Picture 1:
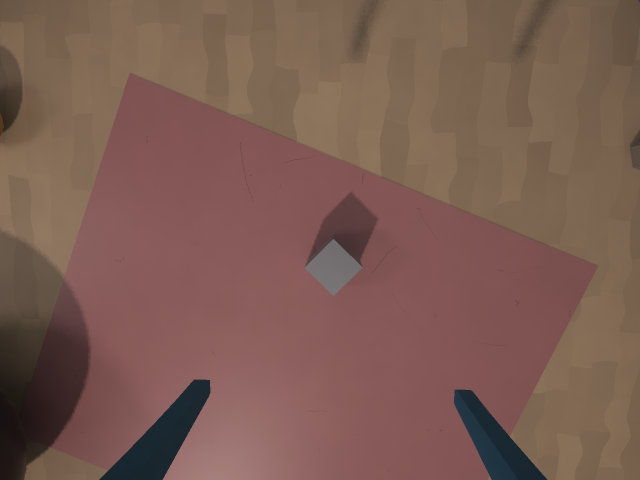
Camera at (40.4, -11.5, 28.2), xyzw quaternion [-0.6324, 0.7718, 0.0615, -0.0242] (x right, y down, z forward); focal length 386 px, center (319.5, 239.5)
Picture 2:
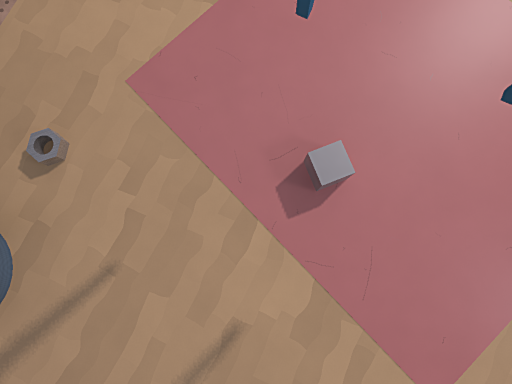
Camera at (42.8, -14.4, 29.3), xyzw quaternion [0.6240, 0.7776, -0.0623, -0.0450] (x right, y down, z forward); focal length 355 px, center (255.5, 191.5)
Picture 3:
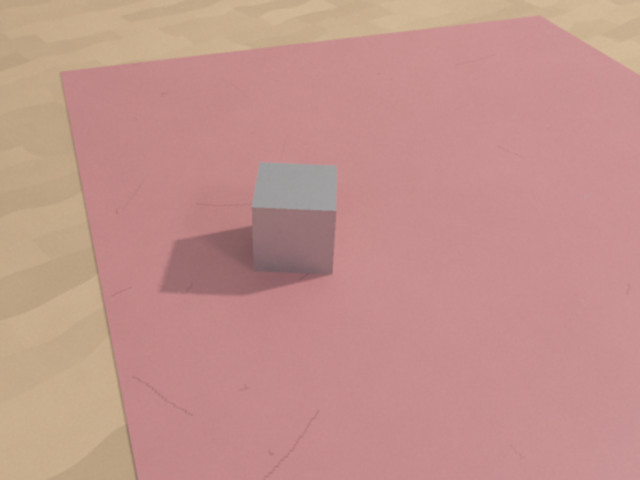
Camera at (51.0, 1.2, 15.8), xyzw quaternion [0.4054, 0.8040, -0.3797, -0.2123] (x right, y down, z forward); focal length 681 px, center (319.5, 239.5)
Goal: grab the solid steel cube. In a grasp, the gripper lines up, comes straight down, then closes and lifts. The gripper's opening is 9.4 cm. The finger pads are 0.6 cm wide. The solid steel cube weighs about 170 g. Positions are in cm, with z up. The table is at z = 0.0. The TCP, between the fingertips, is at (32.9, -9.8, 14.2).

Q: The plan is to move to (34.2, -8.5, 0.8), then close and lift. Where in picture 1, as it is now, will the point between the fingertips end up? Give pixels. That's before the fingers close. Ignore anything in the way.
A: (311, 283)

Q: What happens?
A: A finger catches its edge, and pushes it aside.
